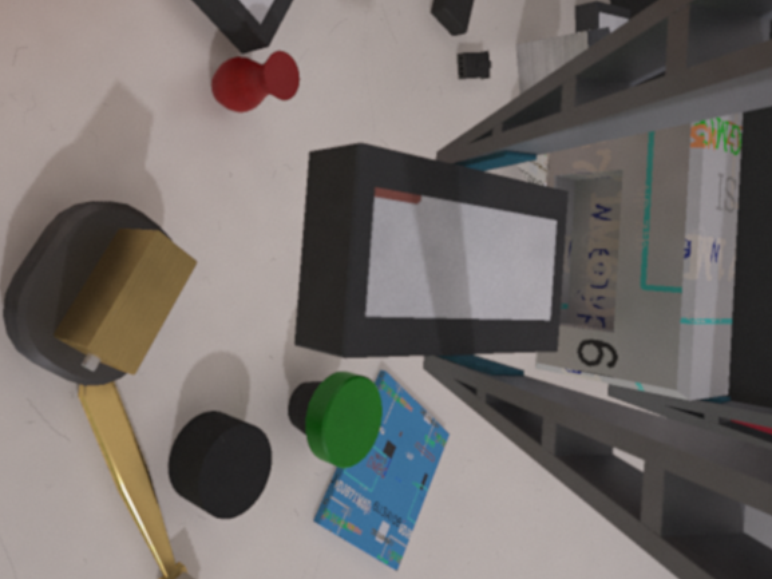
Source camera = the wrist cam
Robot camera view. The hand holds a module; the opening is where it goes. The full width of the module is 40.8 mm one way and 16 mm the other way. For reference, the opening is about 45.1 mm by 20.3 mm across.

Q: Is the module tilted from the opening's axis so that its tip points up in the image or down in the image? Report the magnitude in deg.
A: 1° down
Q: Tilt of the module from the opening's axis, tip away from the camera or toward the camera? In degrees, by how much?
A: 1° away
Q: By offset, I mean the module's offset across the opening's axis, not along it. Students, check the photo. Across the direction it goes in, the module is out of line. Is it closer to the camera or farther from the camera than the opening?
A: Closer
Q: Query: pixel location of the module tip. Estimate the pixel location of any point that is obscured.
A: (535, 269)
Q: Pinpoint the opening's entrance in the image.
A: (582, 250)
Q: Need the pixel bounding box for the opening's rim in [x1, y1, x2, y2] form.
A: [546, 169, 622, 332]
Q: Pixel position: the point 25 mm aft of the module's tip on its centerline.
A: (475, 263)
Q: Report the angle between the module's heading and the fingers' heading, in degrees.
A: 69
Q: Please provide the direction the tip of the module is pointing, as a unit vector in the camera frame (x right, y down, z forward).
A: [0.82, 0.08, 0.57]
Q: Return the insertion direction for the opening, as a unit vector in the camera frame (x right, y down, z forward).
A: [0.83, 0.07, 0.55]
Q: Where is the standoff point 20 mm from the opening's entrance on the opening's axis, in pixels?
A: (541, 245)
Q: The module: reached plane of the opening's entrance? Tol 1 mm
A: No
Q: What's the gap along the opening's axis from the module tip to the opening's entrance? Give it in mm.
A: 25 mm
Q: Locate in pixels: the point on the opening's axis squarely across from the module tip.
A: (530, 244)
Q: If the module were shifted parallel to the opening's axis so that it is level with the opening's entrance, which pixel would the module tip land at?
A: (587, 273)
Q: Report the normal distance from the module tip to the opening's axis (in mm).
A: 7
